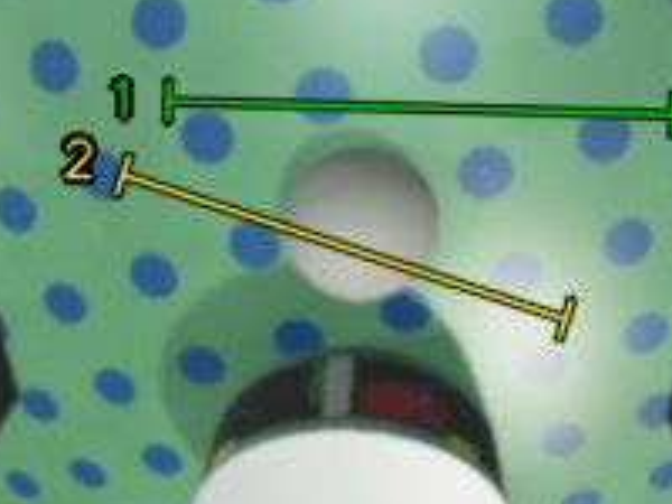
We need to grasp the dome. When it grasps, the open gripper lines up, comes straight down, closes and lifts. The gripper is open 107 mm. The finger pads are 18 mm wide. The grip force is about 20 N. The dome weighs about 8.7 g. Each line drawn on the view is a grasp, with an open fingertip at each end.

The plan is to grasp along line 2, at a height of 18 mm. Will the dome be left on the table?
Yes
